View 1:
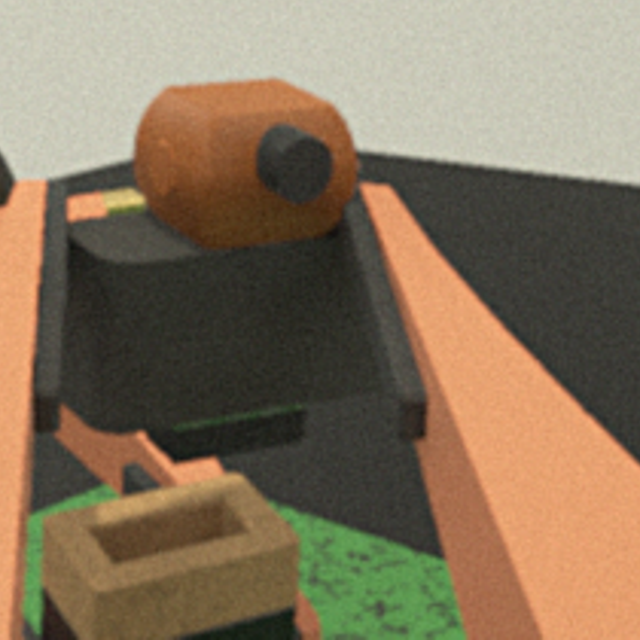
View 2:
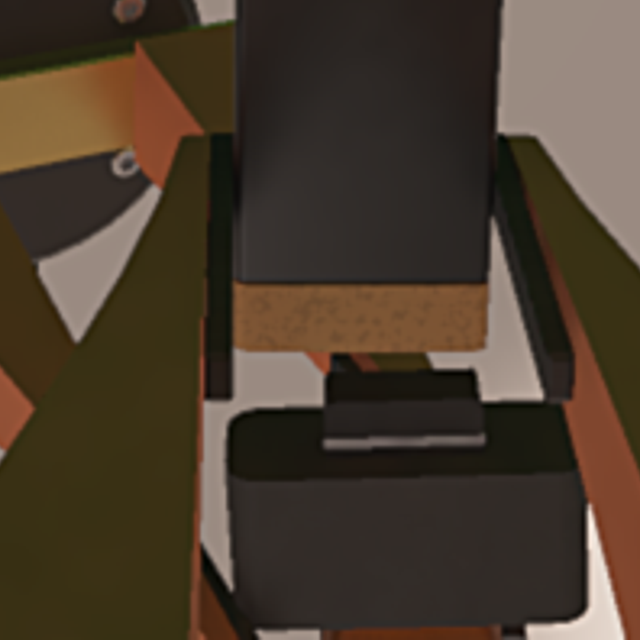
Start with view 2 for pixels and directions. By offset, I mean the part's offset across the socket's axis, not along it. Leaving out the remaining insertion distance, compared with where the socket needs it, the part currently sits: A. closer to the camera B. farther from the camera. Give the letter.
B
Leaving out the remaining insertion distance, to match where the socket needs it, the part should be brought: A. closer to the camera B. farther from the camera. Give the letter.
A
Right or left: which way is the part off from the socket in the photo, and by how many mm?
Right, 5 mm
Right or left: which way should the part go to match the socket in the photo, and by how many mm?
Left, 5 mm
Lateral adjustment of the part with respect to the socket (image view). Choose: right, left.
Left
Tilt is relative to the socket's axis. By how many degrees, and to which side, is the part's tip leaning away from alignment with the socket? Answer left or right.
4 degrees, left
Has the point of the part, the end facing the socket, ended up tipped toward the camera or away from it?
Away from it
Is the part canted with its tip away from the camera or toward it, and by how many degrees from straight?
Tip away from the camera, 3°
